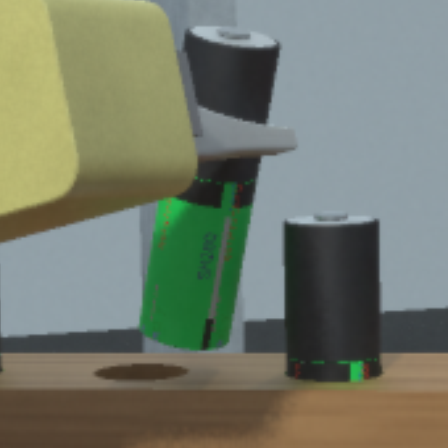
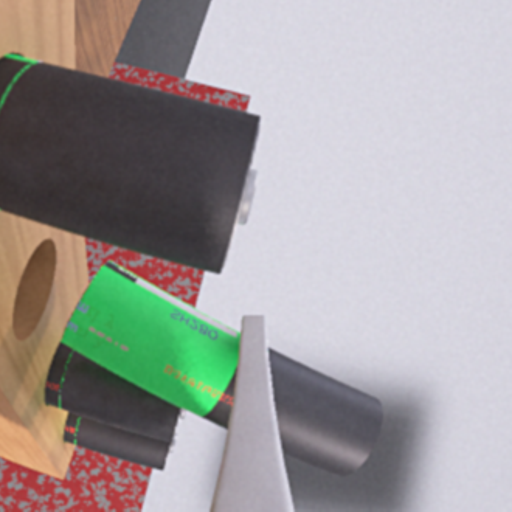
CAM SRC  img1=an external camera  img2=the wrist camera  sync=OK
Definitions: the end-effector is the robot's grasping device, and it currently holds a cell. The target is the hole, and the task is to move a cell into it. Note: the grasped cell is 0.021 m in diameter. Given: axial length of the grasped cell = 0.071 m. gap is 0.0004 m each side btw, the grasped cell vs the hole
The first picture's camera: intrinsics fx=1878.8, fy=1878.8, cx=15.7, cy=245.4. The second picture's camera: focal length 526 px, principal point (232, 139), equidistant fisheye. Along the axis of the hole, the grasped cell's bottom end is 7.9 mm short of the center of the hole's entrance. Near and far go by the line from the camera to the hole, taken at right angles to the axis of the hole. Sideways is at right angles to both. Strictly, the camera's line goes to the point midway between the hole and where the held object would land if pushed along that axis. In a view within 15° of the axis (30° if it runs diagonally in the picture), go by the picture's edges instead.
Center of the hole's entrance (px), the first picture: (141, 372)
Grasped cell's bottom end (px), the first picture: (183, 334)
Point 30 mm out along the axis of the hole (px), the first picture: (137, 241)
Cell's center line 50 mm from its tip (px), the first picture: (218, 124)
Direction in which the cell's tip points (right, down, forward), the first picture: [-0.13, 0.94, 0.31]
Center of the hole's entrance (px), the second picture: (35, 290)
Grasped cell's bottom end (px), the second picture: (84, 300)
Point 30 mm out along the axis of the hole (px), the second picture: (179, 333)
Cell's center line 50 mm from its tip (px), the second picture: (284, 405)
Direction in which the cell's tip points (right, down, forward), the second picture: [-0.87, -0.49, 0.01]
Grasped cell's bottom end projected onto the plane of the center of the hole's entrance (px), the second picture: (51, 289)
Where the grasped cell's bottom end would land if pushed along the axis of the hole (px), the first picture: (184, 367)
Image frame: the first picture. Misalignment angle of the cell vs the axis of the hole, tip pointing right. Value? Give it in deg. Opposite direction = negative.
-10
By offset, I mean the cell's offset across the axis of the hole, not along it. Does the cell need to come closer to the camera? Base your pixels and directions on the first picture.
Yes.
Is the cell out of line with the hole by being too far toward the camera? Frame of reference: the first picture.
No
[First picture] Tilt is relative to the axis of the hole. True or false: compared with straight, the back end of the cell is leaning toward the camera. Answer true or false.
true
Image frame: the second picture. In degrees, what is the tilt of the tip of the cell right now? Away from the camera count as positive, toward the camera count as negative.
-7°
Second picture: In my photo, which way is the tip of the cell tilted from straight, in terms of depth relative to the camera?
Toward the camera
